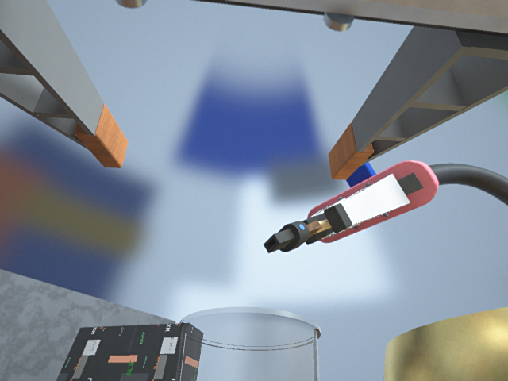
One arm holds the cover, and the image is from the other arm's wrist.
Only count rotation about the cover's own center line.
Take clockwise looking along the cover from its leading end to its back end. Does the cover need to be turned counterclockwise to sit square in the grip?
no

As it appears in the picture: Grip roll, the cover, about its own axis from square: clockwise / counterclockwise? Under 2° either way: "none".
counterclockwise
